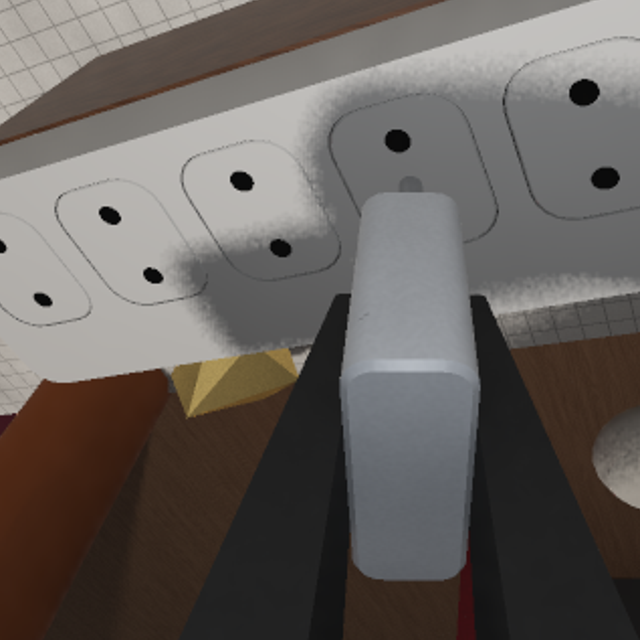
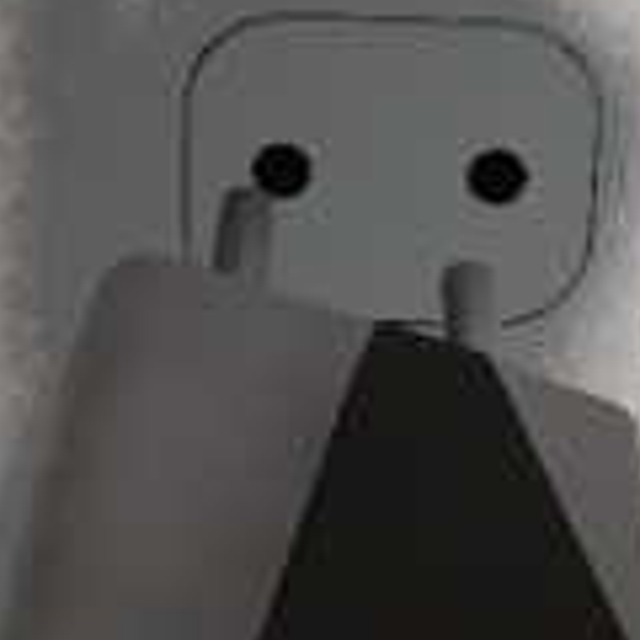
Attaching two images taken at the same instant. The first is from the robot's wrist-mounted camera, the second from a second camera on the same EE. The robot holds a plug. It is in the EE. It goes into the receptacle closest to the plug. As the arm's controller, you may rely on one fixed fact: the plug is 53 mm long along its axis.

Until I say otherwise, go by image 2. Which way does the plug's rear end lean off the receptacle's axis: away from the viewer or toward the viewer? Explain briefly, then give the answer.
If it were straight, the plug would be seen about 27° from end-on
It's seen about 35° from end-on
Its rear end leans 35 - 27 = 8° away from the viewer, so its tip points toward the viewer
So: Away
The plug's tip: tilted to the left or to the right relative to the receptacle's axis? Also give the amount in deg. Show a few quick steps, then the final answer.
Tip at (358,242)
10 mm back along its center line: (357,321)
If it were straight, that would be at (357,305)
The difference has a component of 0.3 px to the right
At about 13.37 px/mm, that's 0.3 / 13.37 = 0.0 mm
Its rear end leans asin(0.0 / 10) = 0° that way
So: 0 degrees
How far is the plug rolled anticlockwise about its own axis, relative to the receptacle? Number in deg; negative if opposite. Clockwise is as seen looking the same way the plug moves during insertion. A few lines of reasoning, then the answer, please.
Across its tip, its midline runs from (223,196) to (490,286)
Matched to the receptacle, that would run from (214,238) to (502,245)
So it's rolled about 20° clockwise
So: -20
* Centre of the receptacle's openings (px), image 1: (414,180)
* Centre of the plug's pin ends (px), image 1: (410,228)
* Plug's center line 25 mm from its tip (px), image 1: (410,321)
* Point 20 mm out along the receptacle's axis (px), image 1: (400,241)
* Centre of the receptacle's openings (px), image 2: (389,174)
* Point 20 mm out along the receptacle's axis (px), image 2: (391,287)
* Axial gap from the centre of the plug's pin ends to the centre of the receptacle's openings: 12.8 mm
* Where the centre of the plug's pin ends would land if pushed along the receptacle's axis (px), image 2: (360,173)
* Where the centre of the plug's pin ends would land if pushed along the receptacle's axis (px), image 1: (418,190)
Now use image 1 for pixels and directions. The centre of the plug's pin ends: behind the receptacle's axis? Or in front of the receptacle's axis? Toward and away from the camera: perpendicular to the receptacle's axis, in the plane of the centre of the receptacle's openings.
Behind
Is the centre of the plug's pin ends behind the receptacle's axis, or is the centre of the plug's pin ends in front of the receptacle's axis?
Behind
